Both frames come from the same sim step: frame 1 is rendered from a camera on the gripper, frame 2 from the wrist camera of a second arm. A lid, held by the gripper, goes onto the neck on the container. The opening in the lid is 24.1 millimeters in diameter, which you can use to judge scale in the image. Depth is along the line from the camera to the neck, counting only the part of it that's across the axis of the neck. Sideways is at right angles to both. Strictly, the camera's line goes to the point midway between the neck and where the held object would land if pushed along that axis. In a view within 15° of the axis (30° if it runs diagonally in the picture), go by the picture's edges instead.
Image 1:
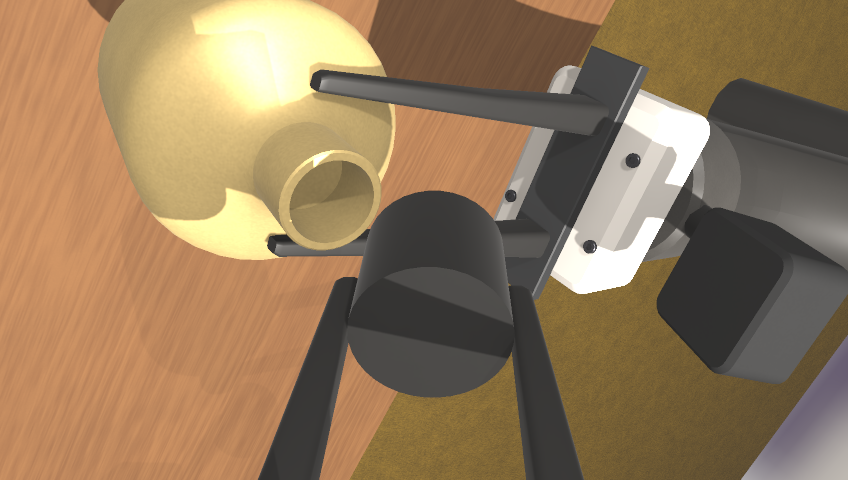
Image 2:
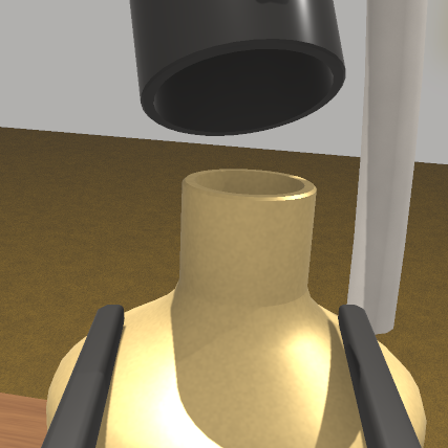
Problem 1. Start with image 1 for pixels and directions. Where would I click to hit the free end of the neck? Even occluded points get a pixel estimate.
(333, 202)
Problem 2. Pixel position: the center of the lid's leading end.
(434, 251)
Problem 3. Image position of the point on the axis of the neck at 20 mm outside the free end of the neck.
(376, 248)
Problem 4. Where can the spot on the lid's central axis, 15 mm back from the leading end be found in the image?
(432, 295)
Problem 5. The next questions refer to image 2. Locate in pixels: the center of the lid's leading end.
(243, 96)
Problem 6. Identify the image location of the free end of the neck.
(249, 181)
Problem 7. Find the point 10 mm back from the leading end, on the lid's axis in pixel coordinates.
(233, 28)
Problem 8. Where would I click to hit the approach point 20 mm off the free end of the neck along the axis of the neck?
(257, 56)
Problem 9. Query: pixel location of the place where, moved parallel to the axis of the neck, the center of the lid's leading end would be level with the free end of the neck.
(237, 206)
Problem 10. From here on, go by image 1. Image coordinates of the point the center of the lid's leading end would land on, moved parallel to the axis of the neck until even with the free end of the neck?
(399, 218)
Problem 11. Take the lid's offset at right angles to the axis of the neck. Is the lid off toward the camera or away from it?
away
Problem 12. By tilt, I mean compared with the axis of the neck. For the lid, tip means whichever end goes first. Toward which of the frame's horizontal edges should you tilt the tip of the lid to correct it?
Toward the bottom edge
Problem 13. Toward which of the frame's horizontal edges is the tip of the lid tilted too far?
Toward the top edge
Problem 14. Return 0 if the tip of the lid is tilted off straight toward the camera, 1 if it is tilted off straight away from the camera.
1
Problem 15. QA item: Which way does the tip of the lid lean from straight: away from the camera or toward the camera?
The tip leans 21° away from the camera.
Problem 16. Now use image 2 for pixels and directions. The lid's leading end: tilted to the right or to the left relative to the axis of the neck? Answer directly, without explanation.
right
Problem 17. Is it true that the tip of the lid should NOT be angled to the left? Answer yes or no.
no
